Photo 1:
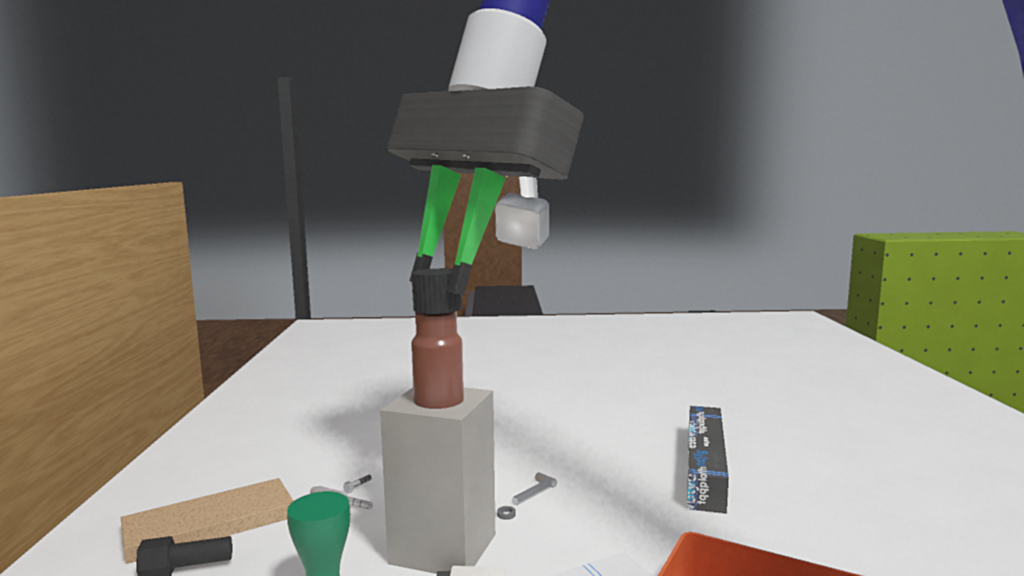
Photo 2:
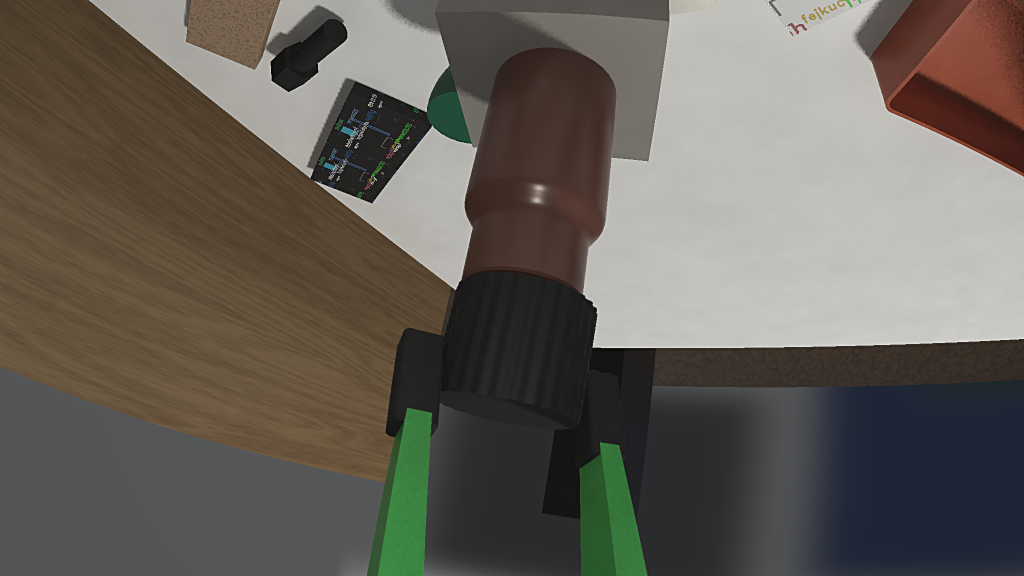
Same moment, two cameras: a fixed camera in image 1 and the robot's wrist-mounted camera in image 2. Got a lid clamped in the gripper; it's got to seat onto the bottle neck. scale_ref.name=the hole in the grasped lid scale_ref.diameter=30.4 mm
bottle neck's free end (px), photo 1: (435,311)
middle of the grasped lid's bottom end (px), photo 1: (437,309)
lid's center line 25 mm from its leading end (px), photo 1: (435,274)
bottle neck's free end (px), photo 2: (520,295)
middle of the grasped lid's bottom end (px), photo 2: (526,303)
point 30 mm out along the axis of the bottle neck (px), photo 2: (499,416)
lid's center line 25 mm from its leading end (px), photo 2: (505,404)
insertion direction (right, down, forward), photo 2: [0.16, -0.92, 0.37]
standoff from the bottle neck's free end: 2 mm
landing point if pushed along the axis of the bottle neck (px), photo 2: (527,296)
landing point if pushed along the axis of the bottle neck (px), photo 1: (437,311)
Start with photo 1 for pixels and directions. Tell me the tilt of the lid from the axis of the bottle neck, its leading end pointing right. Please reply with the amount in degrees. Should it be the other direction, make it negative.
1
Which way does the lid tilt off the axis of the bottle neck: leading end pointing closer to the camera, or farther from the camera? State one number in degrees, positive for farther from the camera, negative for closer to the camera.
-2
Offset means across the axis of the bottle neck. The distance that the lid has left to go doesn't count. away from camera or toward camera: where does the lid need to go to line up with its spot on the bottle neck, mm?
away from camera, 1 mm
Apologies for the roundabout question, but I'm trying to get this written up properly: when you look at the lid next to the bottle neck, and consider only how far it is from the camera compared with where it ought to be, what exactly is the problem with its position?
It's too close to the camera
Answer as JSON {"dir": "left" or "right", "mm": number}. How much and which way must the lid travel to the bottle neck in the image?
{"dir": "left", "mm": 1}
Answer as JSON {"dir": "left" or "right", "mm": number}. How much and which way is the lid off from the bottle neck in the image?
{"dir": "right", "mm": 1}
